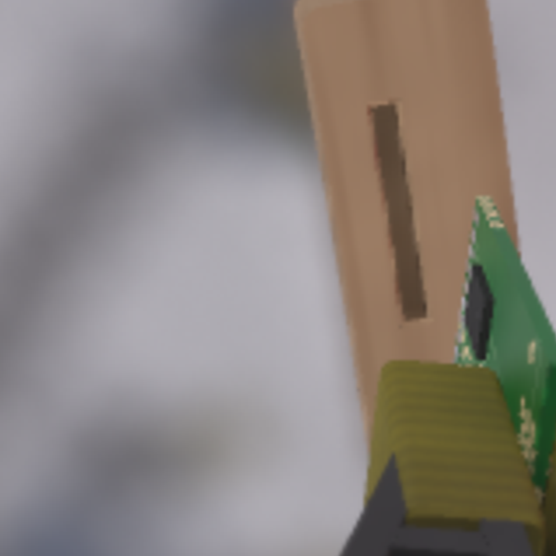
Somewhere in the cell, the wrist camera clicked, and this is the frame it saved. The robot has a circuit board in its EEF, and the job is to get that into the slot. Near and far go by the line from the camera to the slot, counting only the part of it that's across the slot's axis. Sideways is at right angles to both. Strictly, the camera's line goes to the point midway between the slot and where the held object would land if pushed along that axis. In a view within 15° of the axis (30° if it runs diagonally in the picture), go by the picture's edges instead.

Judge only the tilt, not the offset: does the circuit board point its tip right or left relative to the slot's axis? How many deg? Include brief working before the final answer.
Tip at (464, 326)
10 mm back along its center line: (474, 360)
If it were straight, that would be at (482, 358)
The difference has a component of 7.1 px left
At about 9.34 px/mm, that's 7.1 / 9.34 = 0.8 mm
Its rear end leans asin(0.8 / 10) = 5° that way, so its tip points right
=> Right, 5°
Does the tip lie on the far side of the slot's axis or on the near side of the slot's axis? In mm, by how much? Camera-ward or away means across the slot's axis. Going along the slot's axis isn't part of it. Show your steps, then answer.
Tip at (464, 326), slot at (400, 215)
Gap along the axis ≈ 47.1 mm
Pushed straight in, it lands at (404, 217)
Its miss has a component of 3.2 px to the far side
Scale that way ≈ 6.54 px/mm
Offset = 3.2 / 6.54 = 0.5 mm
=> Far side, 0.5 mm
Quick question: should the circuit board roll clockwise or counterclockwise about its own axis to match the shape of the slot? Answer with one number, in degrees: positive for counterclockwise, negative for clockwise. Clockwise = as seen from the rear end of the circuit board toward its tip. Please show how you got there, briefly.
Across its tip, its midline runs from (458, 326) to (471, 327)
Matched to the slot, that would run from (458, 327) to (471, 325)
So it's rolled about 15° clockwise
=> 15
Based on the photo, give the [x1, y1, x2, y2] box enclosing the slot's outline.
[371, 103, 428, 323]
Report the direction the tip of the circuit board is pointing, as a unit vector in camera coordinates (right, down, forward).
[0.01, -0.41, 0.91]
